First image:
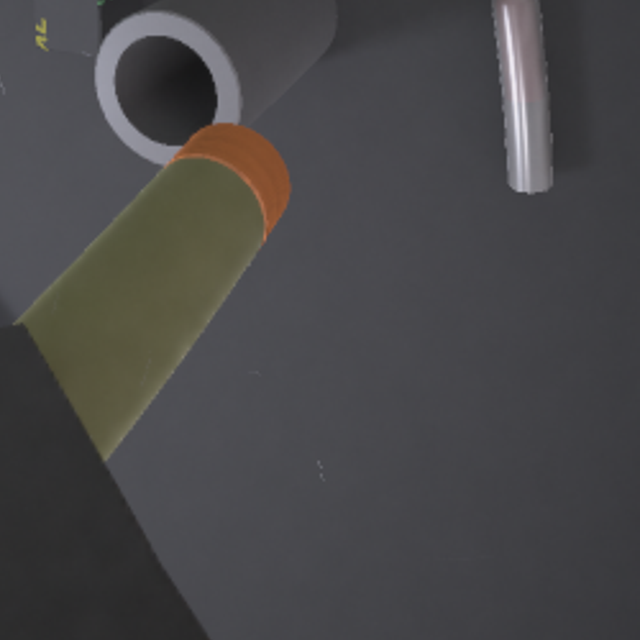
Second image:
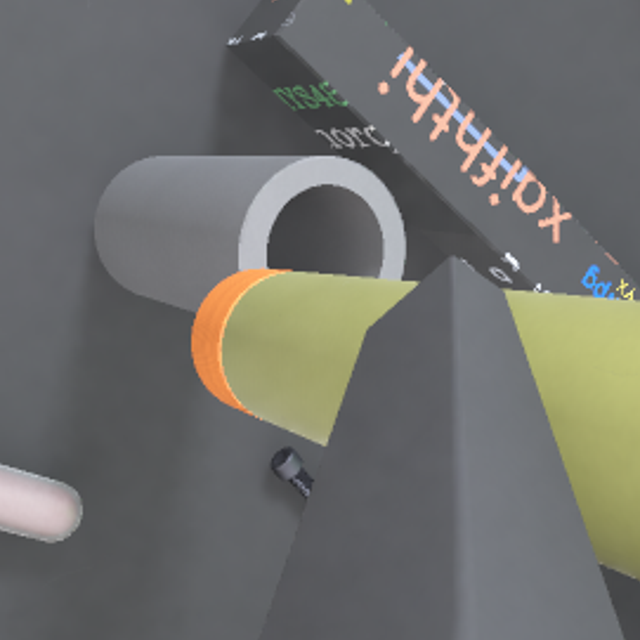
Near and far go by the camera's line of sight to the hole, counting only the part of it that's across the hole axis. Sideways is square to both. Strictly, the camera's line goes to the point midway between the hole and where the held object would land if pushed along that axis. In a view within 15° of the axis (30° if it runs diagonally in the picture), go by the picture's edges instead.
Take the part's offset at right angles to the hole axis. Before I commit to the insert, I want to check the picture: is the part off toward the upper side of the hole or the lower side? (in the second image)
It's off toward the lower side in the picture.
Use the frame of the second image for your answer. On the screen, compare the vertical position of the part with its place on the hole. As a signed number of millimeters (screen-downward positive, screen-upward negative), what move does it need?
-13.8 mm
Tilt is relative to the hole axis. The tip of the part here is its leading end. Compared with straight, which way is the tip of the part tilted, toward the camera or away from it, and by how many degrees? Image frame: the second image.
Away from the camera, 6°
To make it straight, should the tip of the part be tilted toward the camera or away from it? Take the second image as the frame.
The tip should be tilted 6° toward the camera.
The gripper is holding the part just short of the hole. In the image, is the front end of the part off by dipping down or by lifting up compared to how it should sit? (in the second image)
down
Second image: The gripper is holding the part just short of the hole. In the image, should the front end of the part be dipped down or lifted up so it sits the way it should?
up
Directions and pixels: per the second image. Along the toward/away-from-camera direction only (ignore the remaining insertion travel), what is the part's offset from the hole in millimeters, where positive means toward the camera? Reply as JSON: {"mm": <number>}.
{"mm": 13.5}
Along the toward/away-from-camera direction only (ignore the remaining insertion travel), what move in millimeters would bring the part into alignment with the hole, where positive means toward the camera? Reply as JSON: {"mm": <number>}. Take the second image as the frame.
{"mm": -13.5}
